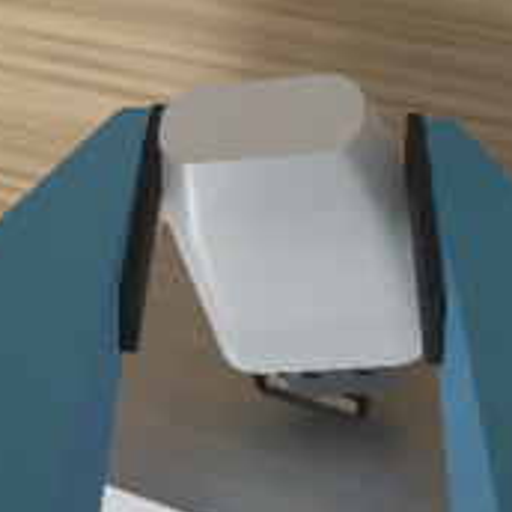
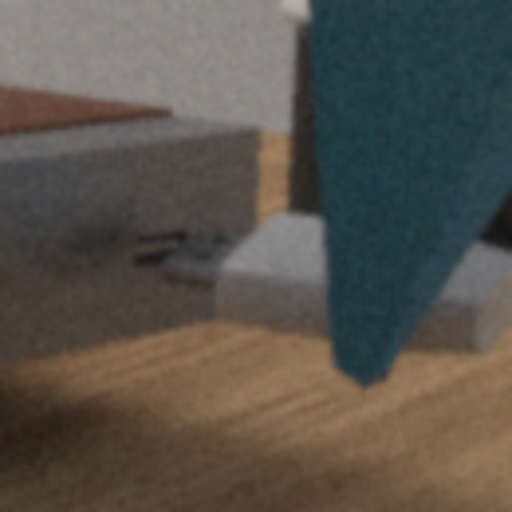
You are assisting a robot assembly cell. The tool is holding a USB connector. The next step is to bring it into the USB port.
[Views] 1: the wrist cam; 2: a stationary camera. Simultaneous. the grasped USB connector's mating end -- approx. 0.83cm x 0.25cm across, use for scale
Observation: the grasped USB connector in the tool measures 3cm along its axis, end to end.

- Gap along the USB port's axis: 4.0 mm
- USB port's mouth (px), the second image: [161, 248]
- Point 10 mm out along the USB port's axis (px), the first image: [313, 322]
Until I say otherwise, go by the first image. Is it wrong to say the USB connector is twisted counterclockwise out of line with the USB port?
No
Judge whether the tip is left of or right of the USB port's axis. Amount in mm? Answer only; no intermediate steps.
2.5 mm right
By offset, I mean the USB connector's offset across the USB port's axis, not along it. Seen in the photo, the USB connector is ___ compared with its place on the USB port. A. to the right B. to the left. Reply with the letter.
A
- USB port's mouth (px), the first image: [311, 387]
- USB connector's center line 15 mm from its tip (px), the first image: [307, 258]
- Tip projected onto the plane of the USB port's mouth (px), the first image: [345, 402]
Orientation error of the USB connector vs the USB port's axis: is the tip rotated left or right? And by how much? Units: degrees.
11.3° right
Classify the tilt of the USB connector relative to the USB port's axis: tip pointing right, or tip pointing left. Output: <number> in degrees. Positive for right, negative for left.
11.3
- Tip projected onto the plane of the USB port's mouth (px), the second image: [143, 249]
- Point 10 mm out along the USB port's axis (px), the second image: [250, 265]
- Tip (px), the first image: [347, 377]
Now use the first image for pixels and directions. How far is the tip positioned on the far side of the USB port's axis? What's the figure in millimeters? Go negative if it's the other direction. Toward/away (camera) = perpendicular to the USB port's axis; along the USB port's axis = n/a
-0.8
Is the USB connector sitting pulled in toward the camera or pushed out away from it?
Pulled in toward the camera, 0.8 mm.
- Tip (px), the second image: [179, 256]
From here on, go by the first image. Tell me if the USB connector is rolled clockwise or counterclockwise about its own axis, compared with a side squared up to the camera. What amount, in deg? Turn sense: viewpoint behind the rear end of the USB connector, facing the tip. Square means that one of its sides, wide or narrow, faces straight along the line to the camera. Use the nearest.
19.0° clockwise
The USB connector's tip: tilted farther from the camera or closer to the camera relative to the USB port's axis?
Closer
